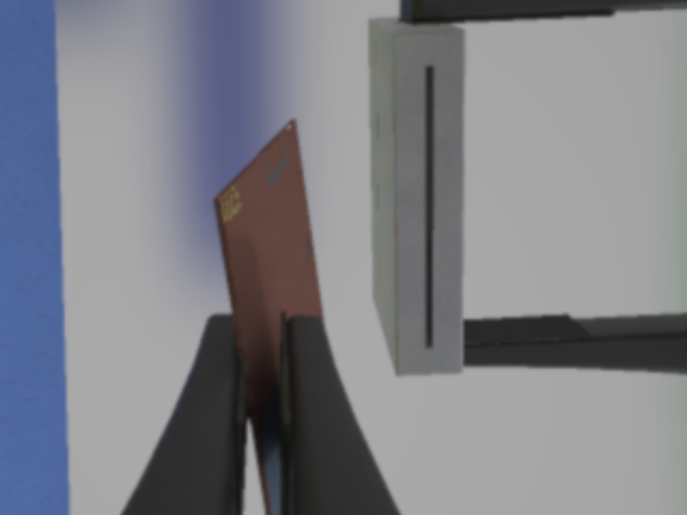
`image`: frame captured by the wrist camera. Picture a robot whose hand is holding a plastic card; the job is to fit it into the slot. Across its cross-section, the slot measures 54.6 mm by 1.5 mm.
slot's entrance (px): (429, 213)
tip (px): (313, 260)
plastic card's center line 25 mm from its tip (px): (300, 292)
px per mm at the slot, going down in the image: 5.2
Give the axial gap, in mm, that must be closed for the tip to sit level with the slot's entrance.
Hard to tell when looking along the axis: probably 0 to 9 mm. A look from the side would settle it.
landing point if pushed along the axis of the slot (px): (313, 258)
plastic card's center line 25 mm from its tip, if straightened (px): (318, 296)
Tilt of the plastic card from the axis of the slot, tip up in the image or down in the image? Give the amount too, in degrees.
1 deg down
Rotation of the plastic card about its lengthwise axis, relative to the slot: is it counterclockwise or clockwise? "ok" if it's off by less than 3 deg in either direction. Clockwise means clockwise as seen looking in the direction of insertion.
counterclockwise
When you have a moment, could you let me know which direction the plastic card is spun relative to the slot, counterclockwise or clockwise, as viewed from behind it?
Counterclockwise
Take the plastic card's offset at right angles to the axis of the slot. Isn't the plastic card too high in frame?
No
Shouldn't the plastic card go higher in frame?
Yes
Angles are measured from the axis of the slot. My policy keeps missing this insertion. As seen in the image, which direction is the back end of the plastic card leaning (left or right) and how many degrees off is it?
Left, 7 degrees
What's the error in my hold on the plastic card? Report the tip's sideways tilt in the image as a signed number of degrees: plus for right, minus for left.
7°
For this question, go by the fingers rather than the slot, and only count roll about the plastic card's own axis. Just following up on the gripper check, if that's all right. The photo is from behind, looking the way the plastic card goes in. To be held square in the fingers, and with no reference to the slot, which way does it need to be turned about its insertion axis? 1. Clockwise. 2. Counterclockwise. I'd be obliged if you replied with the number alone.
1
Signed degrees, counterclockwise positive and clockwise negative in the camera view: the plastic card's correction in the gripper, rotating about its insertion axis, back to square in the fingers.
-10°
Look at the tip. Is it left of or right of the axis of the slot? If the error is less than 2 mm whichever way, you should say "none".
left
